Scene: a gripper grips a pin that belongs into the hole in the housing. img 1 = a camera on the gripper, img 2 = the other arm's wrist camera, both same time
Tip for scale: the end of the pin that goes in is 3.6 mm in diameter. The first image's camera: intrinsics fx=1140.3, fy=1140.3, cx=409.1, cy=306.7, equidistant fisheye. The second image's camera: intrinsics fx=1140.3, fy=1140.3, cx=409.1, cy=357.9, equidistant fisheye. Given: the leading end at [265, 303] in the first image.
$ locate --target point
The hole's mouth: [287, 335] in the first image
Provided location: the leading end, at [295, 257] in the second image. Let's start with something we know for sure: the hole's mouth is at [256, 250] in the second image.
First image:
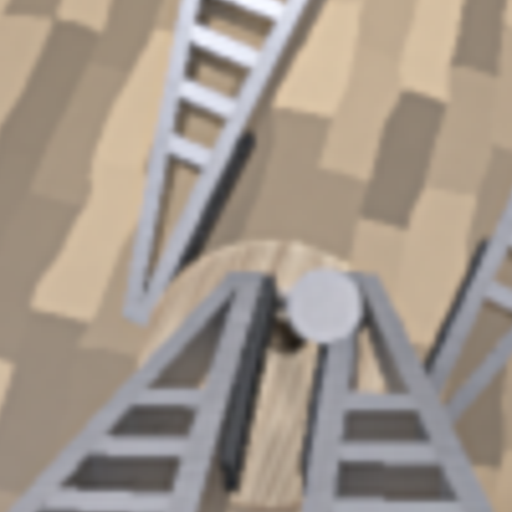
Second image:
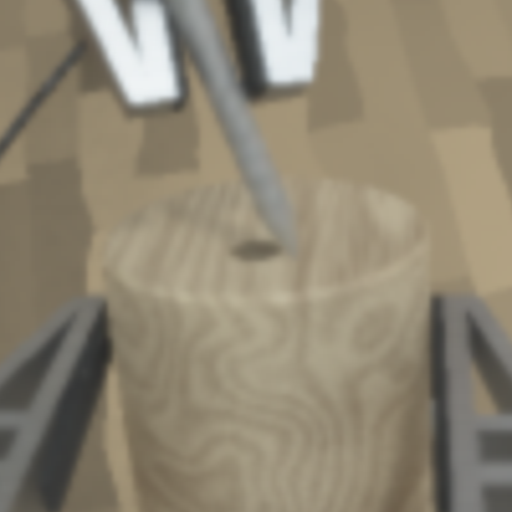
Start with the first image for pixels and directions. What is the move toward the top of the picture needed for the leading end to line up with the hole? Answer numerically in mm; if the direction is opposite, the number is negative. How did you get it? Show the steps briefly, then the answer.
Leading end at [265, 303], hole at [287, 335]
Gap along the axis ≈ 0.2 mm
Pushed straight in, it lands at [265, 303]
Its miss has a component of 31.5 px toward the top of the picture
Scale that way ≈ 7.32 px/mm
Offset = 31.5 / 7.32 = 4.3 mm
Answer: -4.3
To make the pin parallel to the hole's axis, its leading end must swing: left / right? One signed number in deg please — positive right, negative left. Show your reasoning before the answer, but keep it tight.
Leading end at [265, 303]
30 mm back along its center line: [313, 305]
If it were straight, that would be at [224, 304]
The difference has a component of 87.5 px right
At about 8.91 px/mm, that's 87.5 / 8.91 = 9.8 mm
Its back end leans asin(9.8 / 30) = 19° that way, so its leading end points left
Answer: 19
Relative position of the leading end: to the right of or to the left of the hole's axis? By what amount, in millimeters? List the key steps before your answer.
Leading end at [265, 303], hole at [287, 335]
Gap along the axis ≈ 0.2 mm
Pushed straight in, it lands at [265, 303]
Its miss has a component of 21.4 px left
Scale that way ≈ 7.23 px/mm
Offset = 21.4 / 7.23 = 3.0 mm
Answer: Left, 3.0 mm
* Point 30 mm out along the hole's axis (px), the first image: [250, 343]
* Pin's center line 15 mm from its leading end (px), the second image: [242, 135]
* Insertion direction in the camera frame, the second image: [0.01, 0.88, 0.47]
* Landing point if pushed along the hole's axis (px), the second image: [295, 259]
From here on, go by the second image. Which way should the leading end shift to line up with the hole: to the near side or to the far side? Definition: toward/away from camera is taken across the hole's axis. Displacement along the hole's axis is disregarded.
Far side
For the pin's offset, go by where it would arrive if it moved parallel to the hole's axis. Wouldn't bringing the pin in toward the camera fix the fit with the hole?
No
